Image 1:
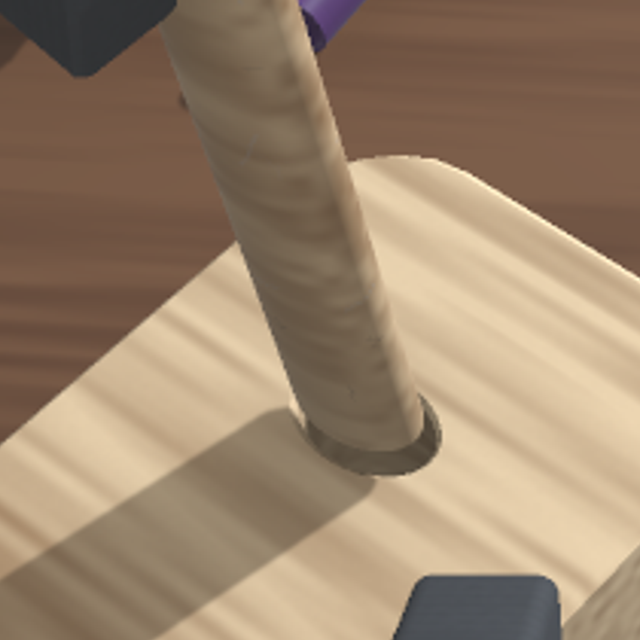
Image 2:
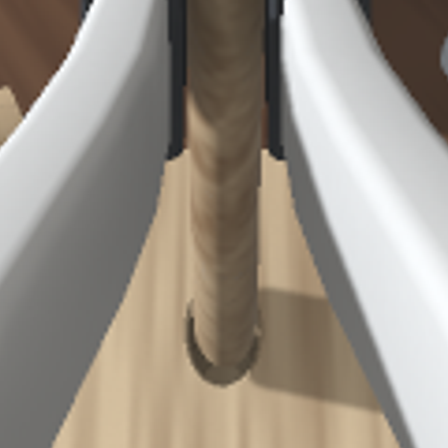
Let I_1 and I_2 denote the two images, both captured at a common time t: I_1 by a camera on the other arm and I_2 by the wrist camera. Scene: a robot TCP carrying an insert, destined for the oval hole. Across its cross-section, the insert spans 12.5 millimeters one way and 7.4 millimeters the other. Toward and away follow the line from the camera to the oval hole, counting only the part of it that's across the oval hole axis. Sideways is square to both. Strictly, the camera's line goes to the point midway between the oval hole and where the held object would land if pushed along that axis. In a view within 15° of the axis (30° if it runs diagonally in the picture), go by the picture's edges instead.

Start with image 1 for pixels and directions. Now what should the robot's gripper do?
It's lined up and straight, so slide it straight in.
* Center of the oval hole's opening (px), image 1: (365,419)
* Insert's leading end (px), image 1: (358,401)
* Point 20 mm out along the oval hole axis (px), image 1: (313,264)
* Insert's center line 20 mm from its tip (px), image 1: (304,242)
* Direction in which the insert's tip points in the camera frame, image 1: [0.02, 0.63, 0.78]
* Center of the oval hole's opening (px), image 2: (223,328)
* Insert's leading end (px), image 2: (225,315)
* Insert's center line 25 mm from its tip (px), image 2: (225,191)
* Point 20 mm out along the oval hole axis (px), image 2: (224,233)
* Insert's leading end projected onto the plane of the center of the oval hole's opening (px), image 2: (225,328)
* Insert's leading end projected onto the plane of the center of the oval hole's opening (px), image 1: (364,421)
